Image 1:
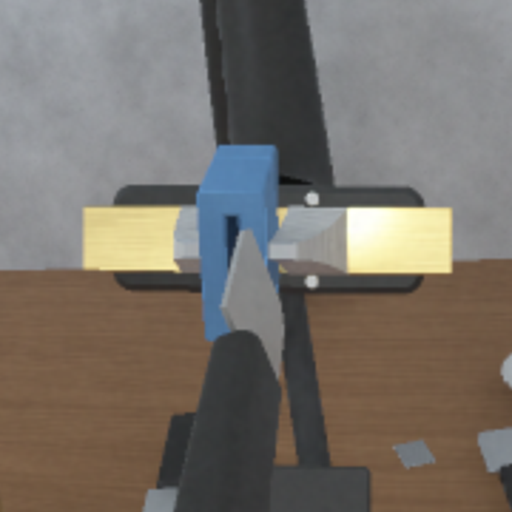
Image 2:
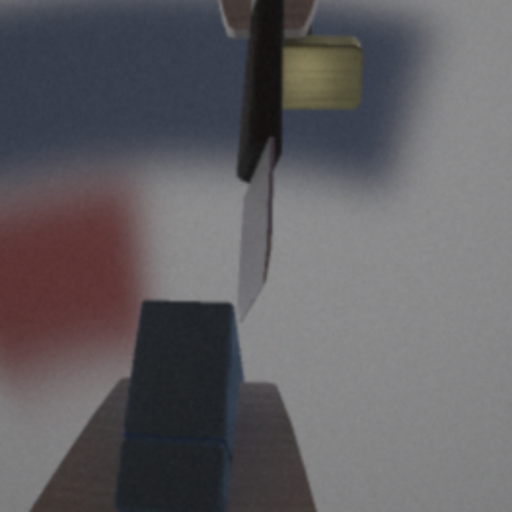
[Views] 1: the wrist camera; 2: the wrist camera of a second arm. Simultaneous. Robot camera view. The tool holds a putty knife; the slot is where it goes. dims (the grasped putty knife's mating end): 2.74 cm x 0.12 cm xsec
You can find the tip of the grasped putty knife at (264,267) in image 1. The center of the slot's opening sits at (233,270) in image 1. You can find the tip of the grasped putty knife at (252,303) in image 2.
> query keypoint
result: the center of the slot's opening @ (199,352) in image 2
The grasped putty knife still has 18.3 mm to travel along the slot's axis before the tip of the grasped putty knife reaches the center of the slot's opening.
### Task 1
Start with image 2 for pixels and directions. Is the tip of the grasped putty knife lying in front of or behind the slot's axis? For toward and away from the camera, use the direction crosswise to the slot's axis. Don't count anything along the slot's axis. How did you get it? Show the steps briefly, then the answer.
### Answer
Image 2: tip at (252,303), slot at (199,352)
Image 1: tip at (264,267), slot at (233,270)
Let g be the gap along the axis, d the offset away from image 2's camera, and s the offset to the right in image 2
s ≈ 11.1 mm
In image 2 it looks 13.0 mm out along the axis: 0.9 g - 0.44 d + 0.02 s = 13.0
In image 1 it looks -2.7 mm out along the axis: 0.44 g - 0.83 d - 0.35 s = -2.7
Solving: g = 18.2 mm, d = 8.2 mm
So: Behind
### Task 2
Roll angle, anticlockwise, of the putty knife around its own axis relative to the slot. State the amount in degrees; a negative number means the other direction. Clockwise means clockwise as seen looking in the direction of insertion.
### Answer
+18
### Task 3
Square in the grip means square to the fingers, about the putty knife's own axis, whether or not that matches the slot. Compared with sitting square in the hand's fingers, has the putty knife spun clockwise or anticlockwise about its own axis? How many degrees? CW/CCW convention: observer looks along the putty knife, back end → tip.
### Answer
Anticlockwise, 18°
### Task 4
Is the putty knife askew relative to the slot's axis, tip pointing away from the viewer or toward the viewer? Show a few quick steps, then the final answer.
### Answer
Tip at (252,303)
50 mm back along its center line: (259,151)
If it were straight, that would be at (258,155)
The difference has a component of 4.3 px toward the viewer
At about 2.41 px/mm, that's 4.3 / 2.41 = 1.8 mm
Its back end leans asin(1.8 / 50) = 2° that way, so its tip points away from the viewer
So: Away
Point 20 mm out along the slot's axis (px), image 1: (224,304)
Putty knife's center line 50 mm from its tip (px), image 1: (244,384)
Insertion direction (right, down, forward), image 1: [0.00, -0.35, 0.94]
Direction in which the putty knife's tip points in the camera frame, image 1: [-0.01, -0.38, 0.92]
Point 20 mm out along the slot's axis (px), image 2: (206,275)
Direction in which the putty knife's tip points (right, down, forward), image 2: [-0.01, 0.70, -0.71]
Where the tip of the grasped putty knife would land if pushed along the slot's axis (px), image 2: (249,371)
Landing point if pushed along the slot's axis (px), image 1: (271,237)
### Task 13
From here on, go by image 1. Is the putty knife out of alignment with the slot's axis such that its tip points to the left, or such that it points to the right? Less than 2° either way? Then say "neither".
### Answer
neither
